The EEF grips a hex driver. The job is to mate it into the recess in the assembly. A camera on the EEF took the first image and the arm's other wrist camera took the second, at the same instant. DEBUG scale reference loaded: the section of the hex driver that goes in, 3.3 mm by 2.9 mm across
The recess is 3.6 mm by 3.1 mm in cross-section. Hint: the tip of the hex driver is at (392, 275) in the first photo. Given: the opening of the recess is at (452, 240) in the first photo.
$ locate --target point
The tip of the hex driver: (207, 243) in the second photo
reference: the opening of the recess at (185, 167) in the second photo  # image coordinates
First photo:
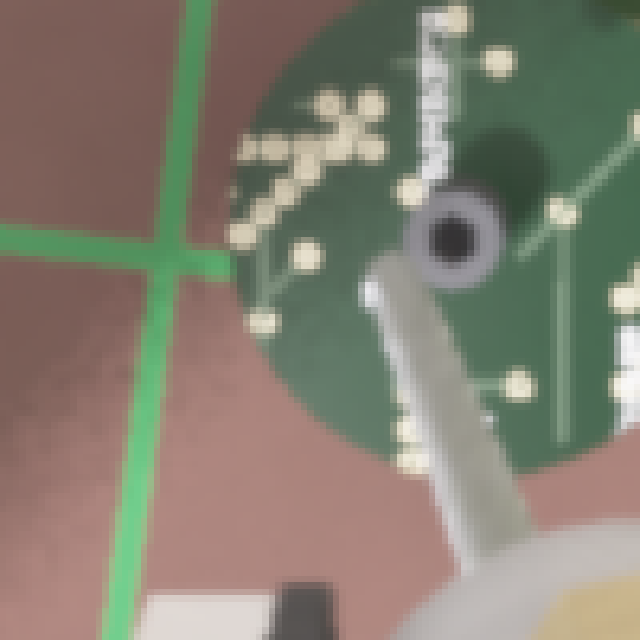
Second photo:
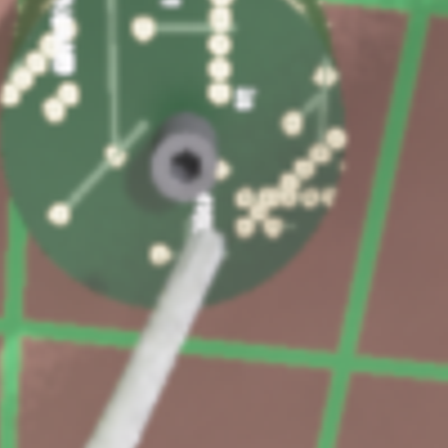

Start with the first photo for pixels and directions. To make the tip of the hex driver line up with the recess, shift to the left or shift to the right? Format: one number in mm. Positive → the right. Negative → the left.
2
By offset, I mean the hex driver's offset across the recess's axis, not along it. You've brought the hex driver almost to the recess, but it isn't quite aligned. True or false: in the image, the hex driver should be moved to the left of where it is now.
False
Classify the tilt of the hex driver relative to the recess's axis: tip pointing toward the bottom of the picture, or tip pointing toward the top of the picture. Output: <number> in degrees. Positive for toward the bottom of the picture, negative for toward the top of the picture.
0
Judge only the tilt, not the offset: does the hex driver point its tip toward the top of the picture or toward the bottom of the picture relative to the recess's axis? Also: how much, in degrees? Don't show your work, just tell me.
0 degrees
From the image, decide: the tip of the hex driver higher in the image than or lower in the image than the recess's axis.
higher
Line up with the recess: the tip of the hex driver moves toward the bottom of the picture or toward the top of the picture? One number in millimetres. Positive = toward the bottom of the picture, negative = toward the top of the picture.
1
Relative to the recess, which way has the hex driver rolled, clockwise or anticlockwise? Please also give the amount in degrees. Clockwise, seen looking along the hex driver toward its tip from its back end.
Unclear from this view: probably between 27 degrees clockwise and 4 degrees anticlockwise. I'd look again from closer, or from another side.
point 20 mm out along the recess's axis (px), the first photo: (410, 314)
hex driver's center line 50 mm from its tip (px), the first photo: (502, 557)
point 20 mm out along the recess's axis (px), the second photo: (187, 260)
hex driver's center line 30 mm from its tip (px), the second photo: (128, 408)
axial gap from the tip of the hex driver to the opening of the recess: 14 mm
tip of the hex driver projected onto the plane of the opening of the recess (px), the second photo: (204, 177)
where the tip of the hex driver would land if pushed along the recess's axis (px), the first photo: (424, 225)
